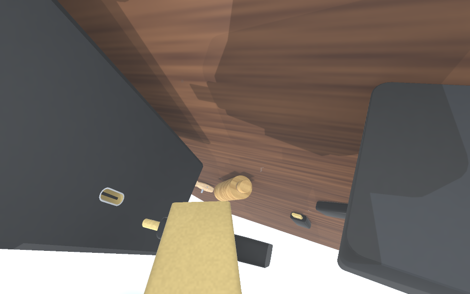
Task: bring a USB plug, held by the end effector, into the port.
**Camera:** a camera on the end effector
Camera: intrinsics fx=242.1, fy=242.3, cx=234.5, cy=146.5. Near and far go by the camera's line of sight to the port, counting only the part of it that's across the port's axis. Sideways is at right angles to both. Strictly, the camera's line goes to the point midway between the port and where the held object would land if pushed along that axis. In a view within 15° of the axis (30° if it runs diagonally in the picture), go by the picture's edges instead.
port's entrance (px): (112,197)
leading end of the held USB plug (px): (149,223)
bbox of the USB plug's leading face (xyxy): [141, 218, 156, 228]
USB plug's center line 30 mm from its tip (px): (242,248)
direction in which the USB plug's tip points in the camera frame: [-0.95, -0.13, 0.30]
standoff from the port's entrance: 8 mm
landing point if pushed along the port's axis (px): (129,215)
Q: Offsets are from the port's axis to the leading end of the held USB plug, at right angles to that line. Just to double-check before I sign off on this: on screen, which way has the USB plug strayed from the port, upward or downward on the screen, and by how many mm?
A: Downward, 3 mm
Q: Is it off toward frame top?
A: No
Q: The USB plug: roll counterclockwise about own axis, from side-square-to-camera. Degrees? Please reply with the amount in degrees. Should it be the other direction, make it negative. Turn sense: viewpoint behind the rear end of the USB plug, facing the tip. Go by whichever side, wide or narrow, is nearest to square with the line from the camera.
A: 2
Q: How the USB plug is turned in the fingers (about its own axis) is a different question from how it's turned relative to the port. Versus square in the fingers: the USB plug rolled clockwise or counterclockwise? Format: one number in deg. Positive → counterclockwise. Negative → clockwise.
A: 23
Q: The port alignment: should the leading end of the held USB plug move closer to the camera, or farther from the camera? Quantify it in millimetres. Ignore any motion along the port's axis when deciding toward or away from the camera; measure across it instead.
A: closer, 12 mm
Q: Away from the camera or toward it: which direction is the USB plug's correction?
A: Toward the camera.
